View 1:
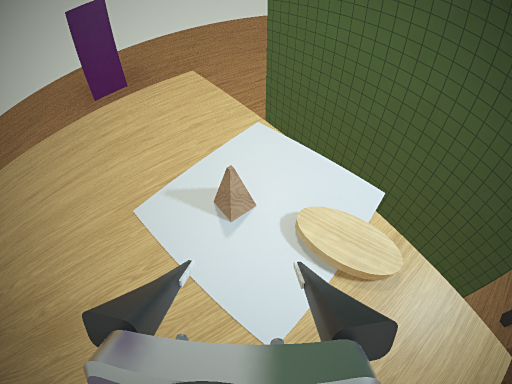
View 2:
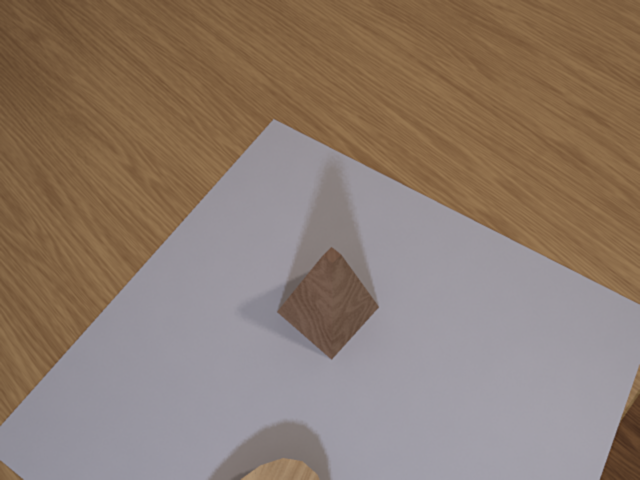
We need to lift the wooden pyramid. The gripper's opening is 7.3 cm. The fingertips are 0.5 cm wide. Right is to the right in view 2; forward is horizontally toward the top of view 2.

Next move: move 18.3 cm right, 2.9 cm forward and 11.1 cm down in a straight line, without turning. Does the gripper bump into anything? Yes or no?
Yes
